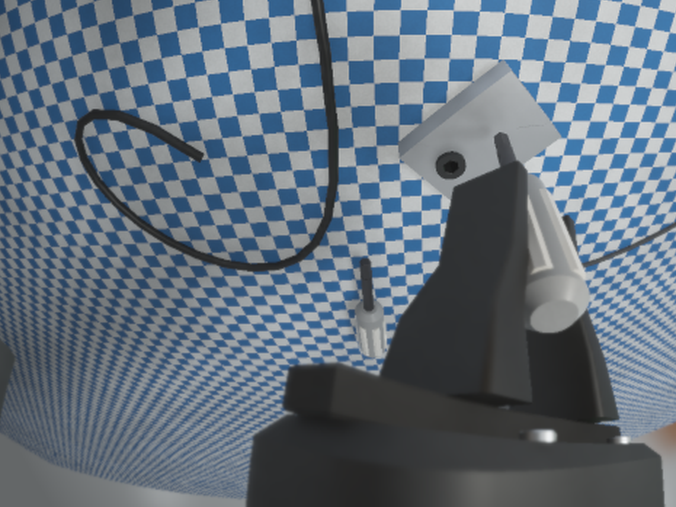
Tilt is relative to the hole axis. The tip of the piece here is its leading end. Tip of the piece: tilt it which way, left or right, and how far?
5° to the left
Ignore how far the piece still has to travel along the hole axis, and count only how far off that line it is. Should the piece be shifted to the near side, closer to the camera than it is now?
No
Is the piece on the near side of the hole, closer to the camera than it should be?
Yes
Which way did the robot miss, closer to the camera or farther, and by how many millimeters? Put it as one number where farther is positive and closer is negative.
-8 mm
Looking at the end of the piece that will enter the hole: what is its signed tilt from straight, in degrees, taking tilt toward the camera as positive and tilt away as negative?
-12°
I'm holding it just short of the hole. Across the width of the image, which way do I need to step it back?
To the left.
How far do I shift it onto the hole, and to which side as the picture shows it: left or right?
20 mm to the left
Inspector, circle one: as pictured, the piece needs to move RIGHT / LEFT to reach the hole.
Left
